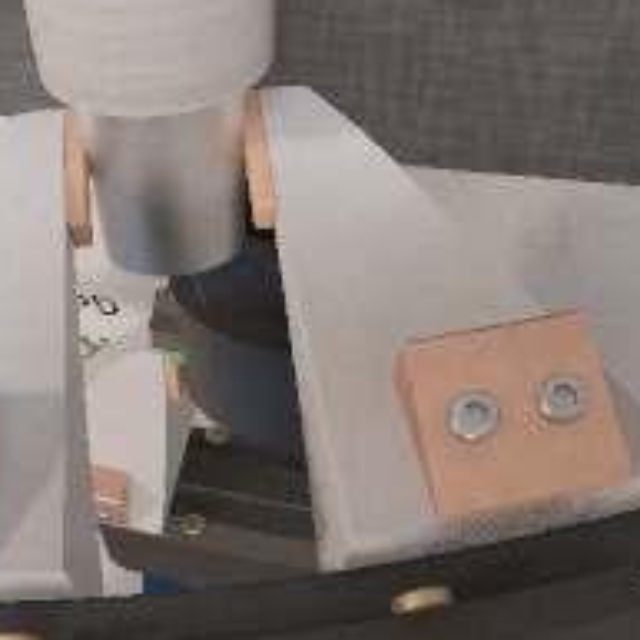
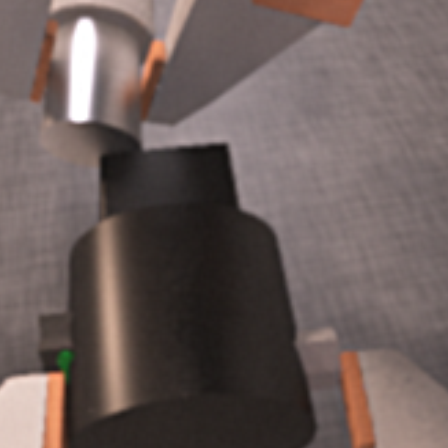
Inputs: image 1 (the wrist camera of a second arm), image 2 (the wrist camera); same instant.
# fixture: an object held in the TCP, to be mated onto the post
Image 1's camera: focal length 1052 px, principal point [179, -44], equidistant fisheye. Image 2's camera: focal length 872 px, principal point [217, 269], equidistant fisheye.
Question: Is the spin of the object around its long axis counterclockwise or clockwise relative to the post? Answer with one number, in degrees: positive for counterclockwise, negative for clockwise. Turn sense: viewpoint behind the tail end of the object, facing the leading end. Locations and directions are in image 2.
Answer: 19
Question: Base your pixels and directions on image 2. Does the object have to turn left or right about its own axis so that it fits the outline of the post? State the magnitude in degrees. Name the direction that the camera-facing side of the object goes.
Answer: 19° right
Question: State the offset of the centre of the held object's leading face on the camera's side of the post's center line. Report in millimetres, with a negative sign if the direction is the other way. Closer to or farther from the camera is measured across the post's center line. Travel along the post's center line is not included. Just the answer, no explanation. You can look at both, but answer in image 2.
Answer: -8
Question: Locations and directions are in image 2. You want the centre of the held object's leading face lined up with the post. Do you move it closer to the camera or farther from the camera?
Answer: closer
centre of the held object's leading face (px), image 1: [282, 206]
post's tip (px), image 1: [175, 243]
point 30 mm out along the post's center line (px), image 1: [186, 348]
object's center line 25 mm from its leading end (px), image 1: [282, 298]
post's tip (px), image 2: [91, 144]
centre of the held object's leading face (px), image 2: [166, 178]
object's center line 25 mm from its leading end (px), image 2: [176, 279]
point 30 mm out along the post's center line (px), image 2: [86, 267]
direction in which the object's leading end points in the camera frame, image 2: [-0.10, -0.73, 0.68]
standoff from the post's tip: 0 mm
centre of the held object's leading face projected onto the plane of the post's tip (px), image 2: [166, 176]
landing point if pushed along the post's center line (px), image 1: [282, 204]
